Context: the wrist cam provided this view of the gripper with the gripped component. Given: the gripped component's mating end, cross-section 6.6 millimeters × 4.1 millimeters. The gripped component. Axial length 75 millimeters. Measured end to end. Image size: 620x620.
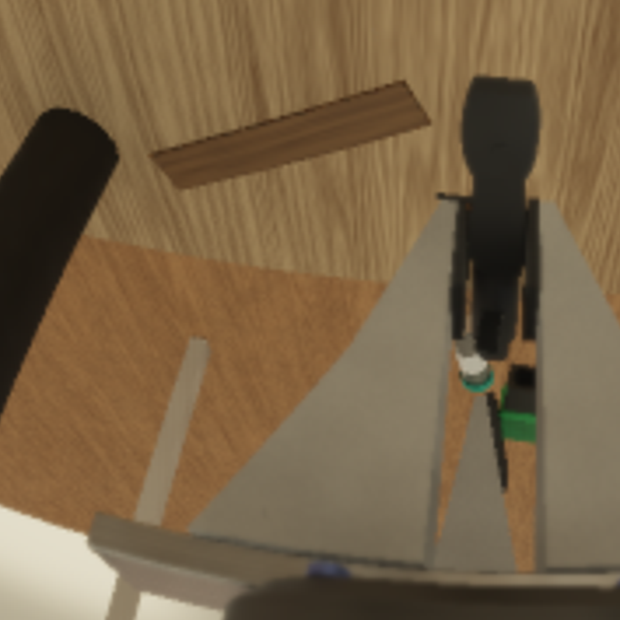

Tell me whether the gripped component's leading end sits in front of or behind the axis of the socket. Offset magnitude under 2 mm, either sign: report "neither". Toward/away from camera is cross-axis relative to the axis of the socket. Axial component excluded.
neither
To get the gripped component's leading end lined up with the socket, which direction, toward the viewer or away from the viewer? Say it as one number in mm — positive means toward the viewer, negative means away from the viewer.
0.6
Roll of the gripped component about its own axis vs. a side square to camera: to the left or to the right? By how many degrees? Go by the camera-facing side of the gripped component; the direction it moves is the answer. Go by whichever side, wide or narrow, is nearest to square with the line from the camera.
Unclear from this view: somewhere between 14° left and 20° right. A closer look or another angle would help.
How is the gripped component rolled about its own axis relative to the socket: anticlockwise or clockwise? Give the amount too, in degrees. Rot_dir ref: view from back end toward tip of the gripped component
Hard to tell from this view: somewhere between 22° clockwise and 13° anticlockwise. I'd look again from closer, or from another side.
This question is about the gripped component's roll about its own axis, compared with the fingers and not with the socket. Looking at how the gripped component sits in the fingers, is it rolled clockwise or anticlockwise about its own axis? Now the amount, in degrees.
Hard to tell from this view: somewhere between 18° clockwise and 16° anticlockwise. I'd look again from closer, or from another side.
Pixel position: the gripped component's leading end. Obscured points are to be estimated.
[492, 354]
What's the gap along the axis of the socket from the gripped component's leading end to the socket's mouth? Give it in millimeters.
8.4 mm
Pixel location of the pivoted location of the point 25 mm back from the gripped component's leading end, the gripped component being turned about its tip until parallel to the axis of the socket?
[495, 286]
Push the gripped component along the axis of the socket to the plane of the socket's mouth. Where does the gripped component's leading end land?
[492, 373]
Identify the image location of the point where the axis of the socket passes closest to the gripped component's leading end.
[532, 358]
